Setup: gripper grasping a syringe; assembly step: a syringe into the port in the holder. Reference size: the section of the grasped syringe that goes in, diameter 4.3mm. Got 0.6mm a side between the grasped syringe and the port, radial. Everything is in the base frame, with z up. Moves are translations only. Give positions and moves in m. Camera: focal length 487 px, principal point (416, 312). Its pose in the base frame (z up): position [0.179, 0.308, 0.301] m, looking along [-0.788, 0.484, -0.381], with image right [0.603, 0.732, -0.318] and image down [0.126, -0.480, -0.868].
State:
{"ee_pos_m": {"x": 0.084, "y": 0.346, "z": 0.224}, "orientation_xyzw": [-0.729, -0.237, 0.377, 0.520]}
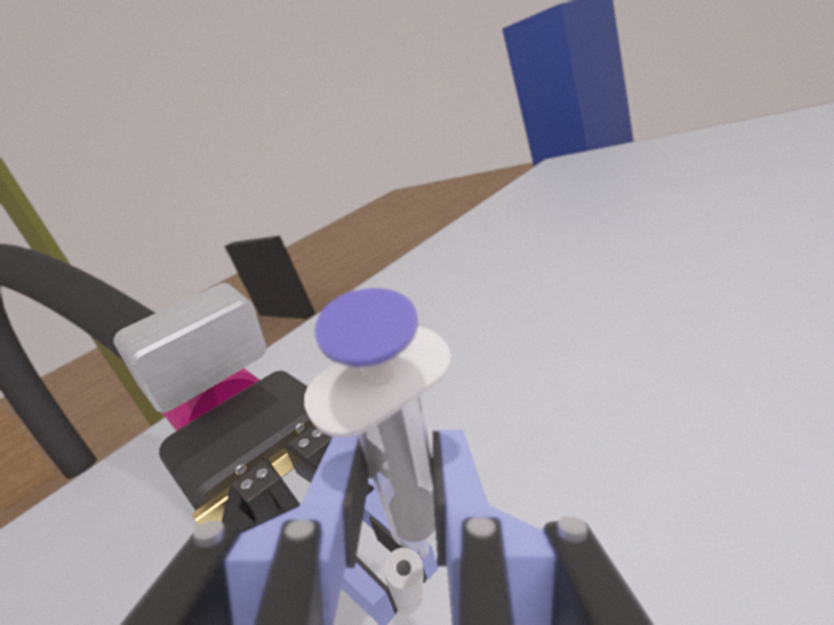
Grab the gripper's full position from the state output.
{"x": 0.084, "y": 0.346, "z": 0.224}
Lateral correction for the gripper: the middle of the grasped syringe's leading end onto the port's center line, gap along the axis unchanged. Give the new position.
{"x": 0.081, "y": 0.340, "z": 0.226}
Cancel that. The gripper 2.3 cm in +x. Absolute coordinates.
{"x": 0.107, "y": 0.346, "z": 0.224}
